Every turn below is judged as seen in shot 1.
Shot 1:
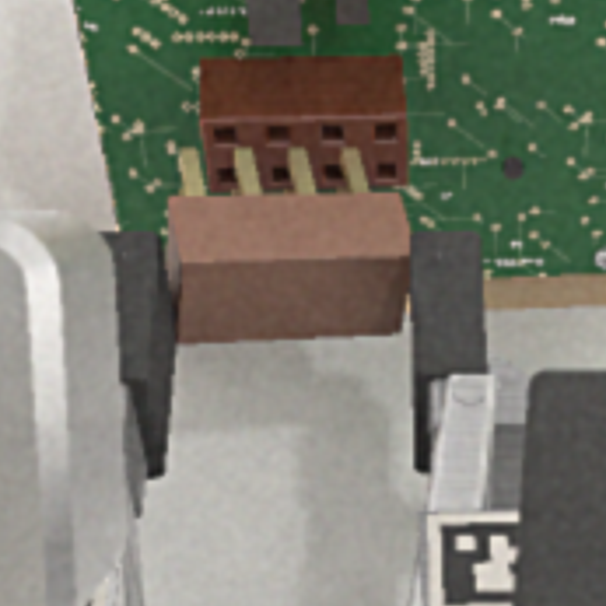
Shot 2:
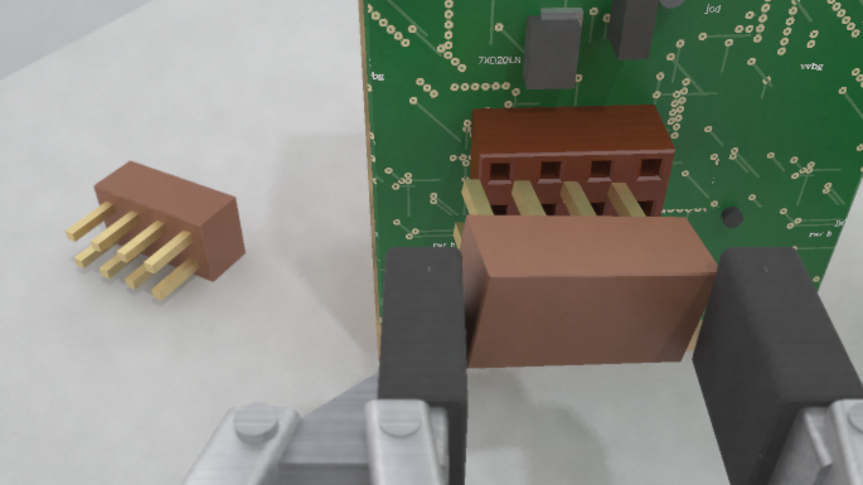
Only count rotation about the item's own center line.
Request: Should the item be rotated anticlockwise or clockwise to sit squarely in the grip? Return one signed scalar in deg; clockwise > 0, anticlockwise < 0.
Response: -8
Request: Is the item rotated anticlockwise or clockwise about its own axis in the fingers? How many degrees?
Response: clockwise, 8 deg
